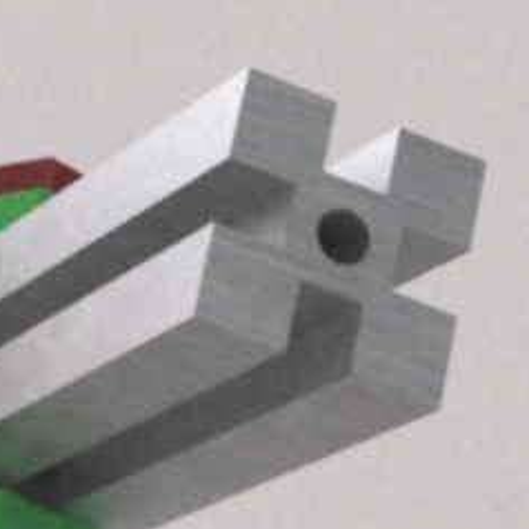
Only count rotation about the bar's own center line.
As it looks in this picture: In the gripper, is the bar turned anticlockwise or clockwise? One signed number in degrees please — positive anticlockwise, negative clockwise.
-6

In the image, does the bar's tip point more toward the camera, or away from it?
Toward

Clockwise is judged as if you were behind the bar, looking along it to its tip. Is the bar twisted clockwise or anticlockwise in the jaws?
Anticlockwise

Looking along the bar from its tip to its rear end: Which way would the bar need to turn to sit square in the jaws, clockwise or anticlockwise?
Anticlockwise
